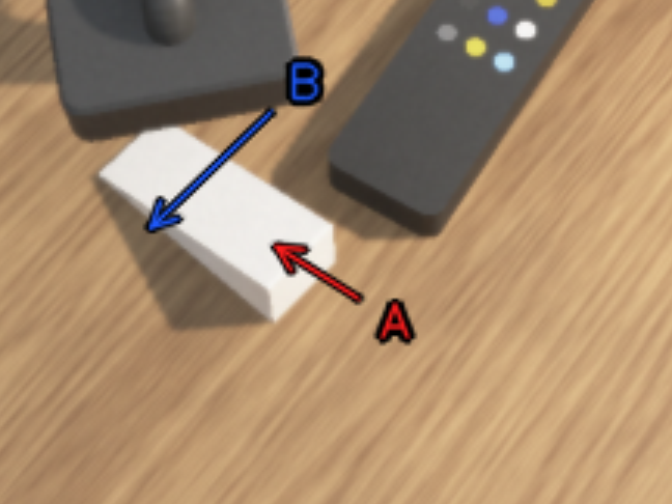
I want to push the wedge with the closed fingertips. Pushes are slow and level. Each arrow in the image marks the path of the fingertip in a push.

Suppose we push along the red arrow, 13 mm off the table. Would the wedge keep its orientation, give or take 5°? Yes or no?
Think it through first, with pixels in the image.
The push goes from (358, 298) to (276, 246).
In the image, it goes mostly left.
The center of mass is at (237, 226). Projected to the push's height, it's at (236, 221).
The push's line passes through the center of mass.
Pushing left, through the center of mass, slides it with almost no turn.
Answer: Yes
